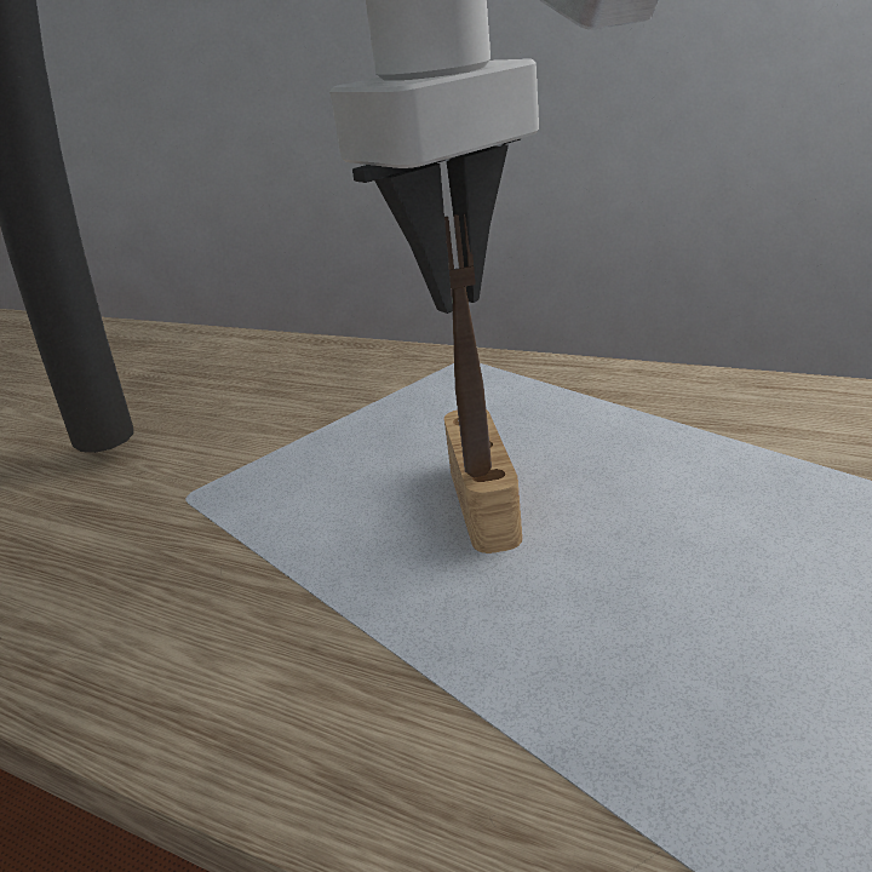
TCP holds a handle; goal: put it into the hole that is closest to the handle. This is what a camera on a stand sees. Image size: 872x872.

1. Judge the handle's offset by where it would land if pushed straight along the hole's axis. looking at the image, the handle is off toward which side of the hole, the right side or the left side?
the left side

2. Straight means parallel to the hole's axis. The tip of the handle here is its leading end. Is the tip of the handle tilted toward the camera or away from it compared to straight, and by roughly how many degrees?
Toward the camera, 2°

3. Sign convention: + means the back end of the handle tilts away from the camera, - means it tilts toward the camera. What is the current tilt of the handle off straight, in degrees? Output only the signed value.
+2

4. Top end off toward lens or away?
away

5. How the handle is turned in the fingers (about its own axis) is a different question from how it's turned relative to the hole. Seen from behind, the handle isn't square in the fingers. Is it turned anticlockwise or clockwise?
clockwise

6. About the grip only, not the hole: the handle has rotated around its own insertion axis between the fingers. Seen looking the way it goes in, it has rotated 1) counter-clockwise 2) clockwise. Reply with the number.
2

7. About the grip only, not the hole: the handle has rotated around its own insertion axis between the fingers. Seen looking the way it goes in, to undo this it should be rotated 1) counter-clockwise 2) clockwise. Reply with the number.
1
